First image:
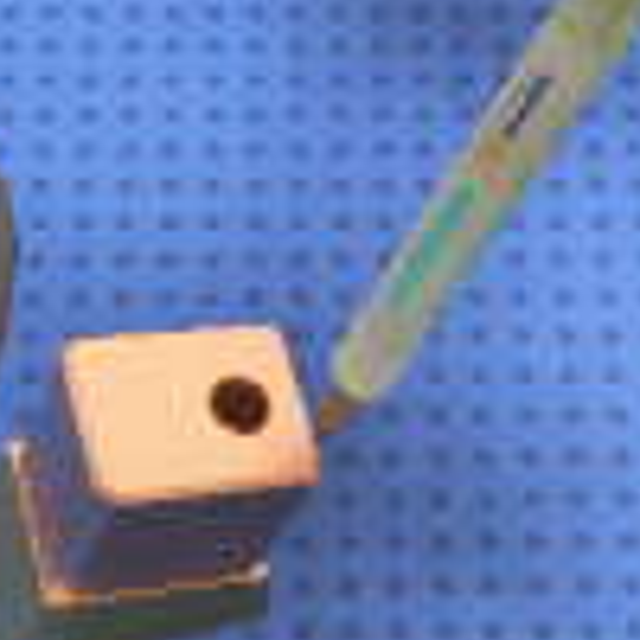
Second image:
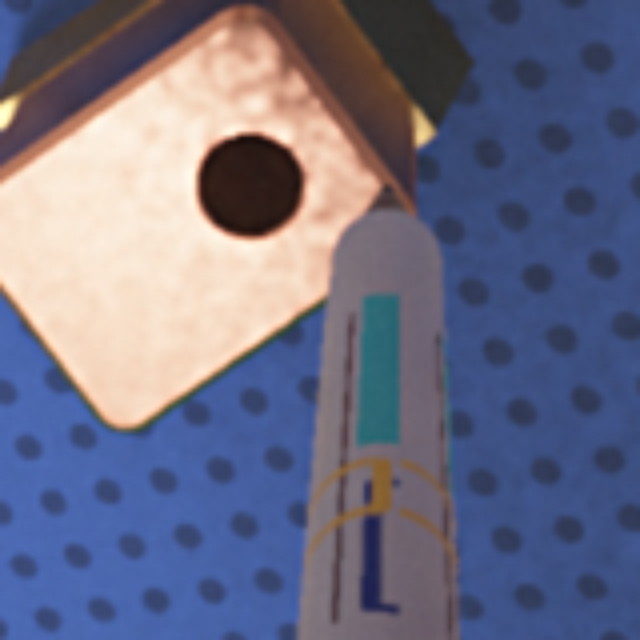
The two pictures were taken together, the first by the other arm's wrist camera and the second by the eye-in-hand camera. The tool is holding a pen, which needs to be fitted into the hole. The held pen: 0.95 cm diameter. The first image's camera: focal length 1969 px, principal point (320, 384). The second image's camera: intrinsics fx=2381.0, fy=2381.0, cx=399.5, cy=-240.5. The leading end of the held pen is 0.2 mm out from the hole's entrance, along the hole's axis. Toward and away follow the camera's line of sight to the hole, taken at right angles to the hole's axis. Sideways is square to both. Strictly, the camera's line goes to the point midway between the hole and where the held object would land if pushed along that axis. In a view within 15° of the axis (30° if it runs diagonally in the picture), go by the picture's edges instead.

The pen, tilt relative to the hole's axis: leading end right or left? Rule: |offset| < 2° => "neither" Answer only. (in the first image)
neither
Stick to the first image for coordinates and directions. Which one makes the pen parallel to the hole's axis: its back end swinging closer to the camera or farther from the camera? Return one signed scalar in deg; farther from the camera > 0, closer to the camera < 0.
0.0
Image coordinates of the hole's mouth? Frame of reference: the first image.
(240, 404)
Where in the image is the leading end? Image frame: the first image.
(316, 440)
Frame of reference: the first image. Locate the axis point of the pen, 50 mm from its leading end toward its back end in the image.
(436, 260)
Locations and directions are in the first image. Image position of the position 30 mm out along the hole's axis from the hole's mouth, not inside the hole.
(302, 299)
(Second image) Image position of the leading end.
(387, 188)
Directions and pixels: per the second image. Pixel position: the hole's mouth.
(250, 186)
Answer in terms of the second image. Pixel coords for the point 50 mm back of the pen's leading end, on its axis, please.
(383, 394)
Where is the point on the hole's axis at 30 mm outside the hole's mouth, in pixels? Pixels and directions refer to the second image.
(227, 297)
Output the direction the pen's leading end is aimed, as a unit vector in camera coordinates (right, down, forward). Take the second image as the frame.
[0.00, -0.13, 0.99]
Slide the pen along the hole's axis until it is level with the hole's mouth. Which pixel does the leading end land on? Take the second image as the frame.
(387, 187)
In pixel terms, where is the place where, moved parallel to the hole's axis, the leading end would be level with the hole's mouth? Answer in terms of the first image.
(315, 441)
